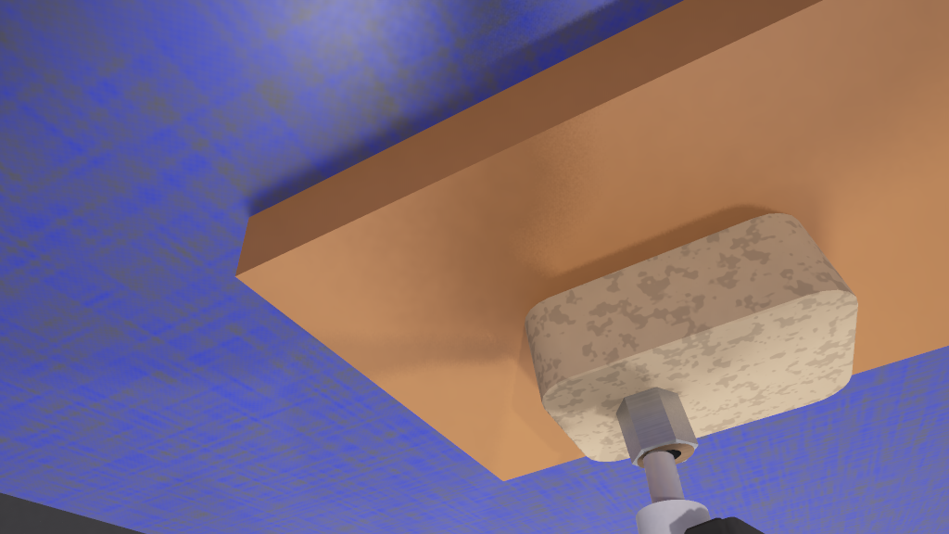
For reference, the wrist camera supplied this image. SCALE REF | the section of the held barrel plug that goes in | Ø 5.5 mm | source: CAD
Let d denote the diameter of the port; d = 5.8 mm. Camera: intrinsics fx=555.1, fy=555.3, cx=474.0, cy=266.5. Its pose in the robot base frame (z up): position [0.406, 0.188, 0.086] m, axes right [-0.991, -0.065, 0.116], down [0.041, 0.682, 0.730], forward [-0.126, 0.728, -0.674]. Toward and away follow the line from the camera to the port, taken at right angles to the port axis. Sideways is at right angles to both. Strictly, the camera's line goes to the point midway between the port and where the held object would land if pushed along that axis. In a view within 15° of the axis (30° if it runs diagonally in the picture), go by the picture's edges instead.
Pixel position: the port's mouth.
(665, 456)
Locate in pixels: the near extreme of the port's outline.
(663, 450)
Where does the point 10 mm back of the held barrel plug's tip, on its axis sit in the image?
(670, 509)
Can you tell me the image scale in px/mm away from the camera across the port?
2.0
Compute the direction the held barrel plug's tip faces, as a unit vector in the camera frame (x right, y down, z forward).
[0.03, -0.67, 0.74]
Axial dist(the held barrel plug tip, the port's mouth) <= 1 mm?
Yes
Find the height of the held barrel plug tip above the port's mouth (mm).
0.5
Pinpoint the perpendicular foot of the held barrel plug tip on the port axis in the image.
(666, 458)
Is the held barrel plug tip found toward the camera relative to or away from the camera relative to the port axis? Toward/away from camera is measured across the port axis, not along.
Toward
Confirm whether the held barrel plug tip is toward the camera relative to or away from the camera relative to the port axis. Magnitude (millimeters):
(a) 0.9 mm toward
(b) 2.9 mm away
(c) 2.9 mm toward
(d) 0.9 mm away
c
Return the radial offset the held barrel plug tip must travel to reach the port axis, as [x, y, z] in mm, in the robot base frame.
[-2.4, 2.1, 0.0]
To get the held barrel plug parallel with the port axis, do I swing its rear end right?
Yes
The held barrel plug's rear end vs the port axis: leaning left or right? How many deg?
6° left
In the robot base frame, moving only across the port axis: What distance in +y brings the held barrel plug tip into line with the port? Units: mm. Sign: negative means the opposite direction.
2.1
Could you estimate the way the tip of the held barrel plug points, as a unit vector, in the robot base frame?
[-0.15, 0.08, -0.99]
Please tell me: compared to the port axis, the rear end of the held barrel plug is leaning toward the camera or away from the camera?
Toward
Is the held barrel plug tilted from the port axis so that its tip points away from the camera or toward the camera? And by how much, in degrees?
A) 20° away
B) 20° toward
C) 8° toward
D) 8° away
D
